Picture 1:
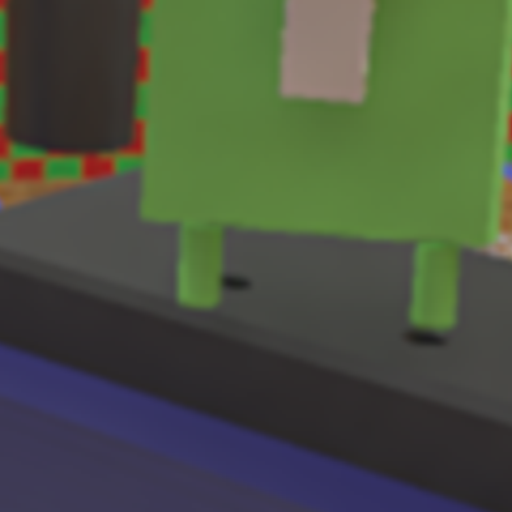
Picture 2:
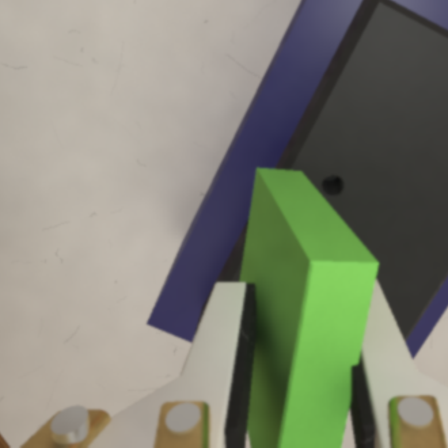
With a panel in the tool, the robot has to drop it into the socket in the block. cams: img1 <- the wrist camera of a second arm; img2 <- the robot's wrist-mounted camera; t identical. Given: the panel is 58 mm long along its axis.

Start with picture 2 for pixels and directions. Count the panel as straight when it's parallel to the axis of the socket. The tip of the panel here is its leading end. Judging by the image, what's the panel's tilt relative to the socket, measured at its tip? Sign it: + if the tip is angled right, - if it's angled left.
-14°
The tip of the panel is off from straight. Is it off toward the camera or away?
away
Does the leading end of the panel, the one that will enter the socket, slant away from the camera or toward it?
away
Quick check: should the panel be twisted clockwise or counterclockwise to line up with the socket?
clockwise
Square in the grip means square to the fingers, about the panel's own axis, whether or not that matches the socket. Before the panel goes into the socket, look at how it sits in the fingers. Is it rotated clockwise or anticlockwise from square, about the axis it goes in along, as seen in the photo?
It's rotated clockwise from square.
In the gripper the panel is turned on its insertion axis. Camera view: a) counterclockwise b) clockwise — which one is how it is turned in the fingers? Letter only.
b
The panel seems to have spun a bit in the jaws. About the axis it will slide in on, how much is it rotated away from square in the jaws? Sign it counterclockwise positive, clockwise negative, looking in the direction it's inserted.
-11°
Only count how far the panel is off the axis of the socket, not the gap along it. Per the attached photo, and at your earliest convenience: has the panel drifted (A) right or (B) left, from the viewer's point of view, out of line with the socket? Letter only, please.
B
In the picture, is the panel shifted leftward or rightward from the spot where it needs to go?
It's shifted leftward.
